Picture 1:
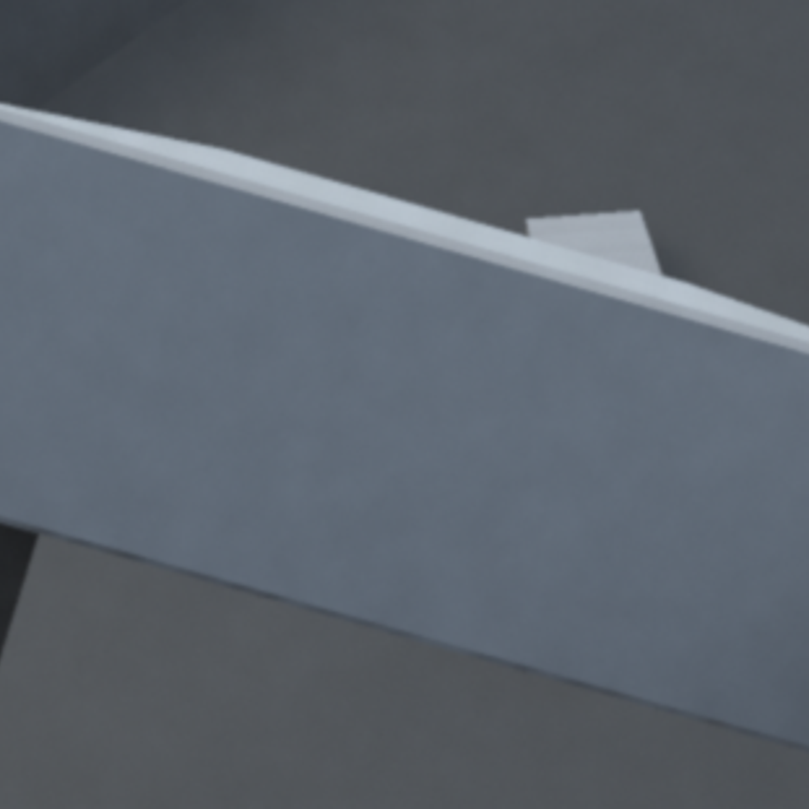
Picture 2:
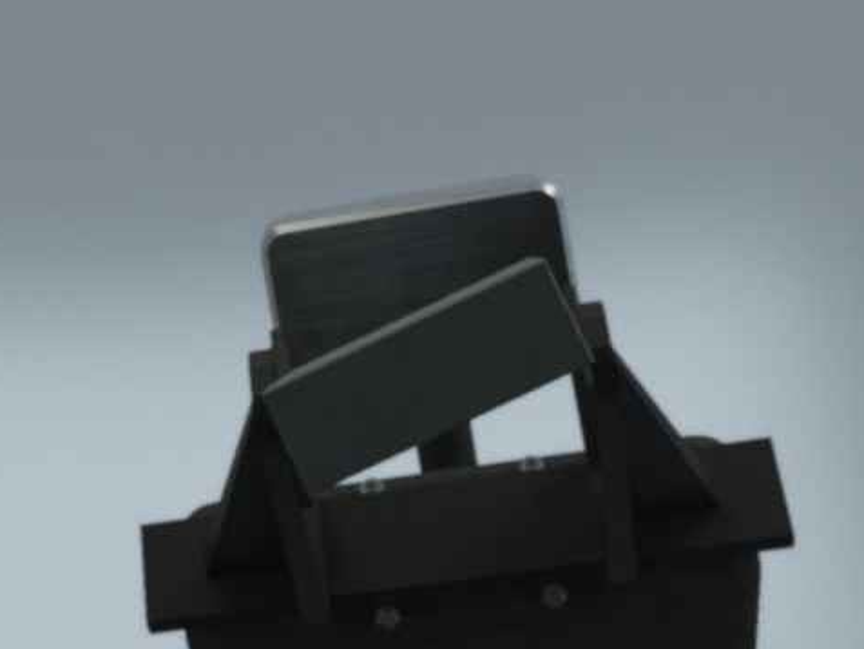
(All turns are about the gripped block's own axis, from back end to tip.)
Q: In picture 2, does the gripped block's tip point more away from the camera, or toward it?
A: toward
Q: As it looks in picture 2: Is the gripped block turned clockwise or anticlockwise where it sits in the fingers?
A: anticlockwise
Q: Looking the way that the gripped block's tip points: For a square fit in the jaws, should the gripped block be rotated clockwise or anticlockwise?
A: anticlockwise
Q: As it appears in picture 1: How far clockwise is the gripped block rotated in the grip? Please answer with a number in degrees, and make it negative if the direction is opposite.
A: 17.1
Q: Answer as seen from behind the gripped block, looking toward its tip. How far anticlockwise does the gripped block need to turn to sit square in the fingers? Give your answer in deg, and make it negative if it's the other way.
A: 17.1
